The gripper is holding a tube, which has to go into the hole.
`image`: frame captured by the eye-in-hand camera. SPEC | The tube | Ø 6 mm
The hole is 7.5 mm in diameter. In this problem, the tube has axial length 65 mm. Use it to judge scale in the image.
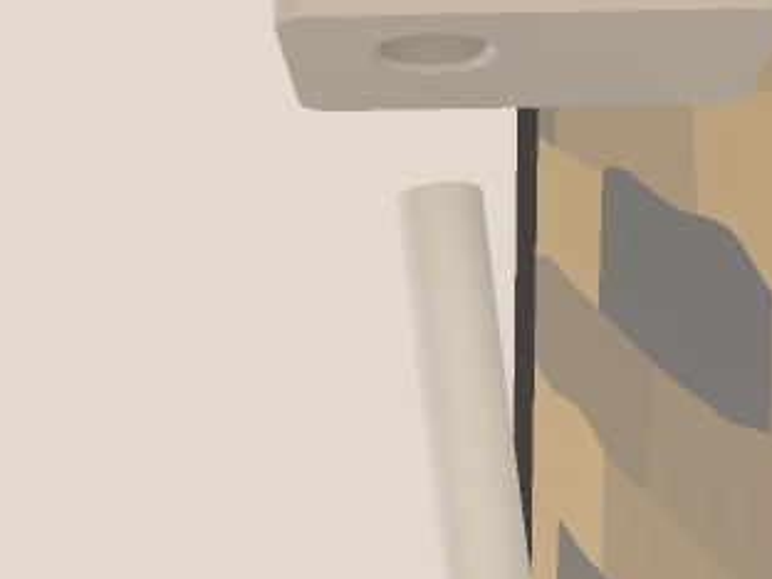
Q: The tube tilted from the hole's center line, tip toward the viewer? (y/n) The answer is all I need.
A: no
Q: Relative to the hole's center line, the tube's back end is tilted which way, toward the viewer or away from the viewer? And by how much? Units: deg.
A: toward, 4 degrees
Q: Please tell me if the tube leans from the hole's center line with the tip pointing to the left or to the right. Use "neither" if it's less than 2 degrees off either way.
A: left
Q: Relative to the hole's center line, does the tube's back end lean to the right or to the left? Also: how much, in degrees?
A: right, 5 degrees
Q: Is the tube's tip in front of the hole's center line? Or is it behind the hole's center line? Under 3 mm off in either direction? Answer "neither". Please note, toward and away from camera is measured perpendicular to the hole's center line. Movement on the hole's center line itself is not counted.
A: behind
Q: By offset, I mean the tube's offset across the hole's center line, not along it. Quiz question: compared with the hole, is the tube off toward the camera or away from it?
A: Away from it
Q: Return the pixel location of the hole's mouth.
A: [434, 54]
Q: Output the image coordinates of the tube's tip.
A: [439, 195]
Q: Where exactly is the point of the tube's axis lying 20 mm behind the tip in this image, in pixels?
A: [472, 482]
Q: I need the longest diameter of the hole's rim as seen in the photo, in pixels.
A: 111 px
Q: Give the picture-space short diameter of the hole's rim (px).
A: 35 px
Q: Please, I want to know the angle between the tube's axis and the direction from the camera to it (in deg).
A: 72 degrees
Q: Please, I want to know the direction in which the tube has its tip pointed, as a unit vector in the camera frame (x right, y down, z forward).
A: [-0.12, -0.97, 0.22]
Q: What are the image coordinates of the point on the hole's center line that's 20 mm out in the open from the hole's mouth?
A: [440, 348]
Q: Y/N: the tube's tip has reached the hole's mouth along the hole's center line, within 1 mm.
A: no
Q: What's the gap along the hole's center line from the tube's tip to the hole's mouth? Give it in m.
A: 0.009 m
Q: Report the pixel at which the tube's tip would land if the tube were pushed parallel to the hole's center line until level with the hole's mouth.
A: [436, 73]
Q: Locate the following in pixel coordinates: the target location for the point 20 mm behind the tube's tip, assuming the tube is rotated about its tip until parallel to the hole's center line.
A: [445, 485]
